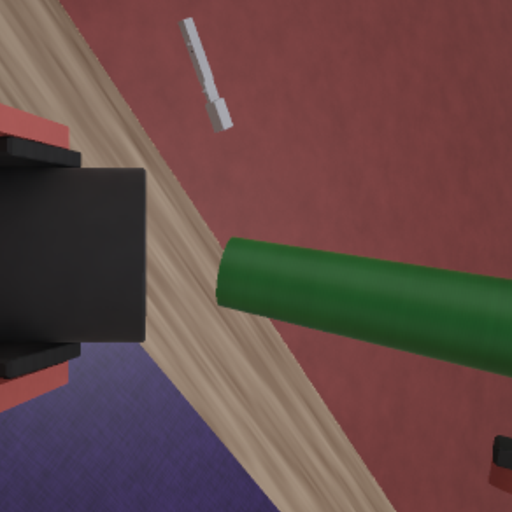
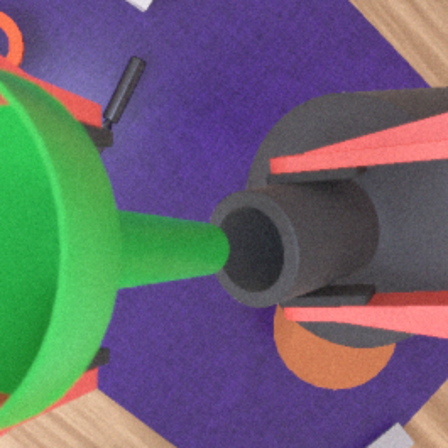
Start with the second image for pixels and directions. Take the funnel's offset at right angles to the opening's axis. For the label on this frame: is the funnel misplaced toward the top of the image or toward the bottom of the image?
Top
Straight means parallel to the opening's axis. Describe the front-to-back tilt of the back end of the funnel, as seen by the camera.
Leaning toward the camera
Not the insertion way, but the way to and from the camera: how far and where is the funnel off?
0.8 mm too far from the camera
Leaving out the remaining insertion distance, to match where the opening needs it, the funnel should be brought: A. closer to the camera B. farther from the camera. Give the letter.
A
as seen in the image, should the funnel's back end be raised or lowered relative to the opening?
it should be lowered.
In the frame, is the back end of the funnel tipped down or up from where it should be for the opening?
up
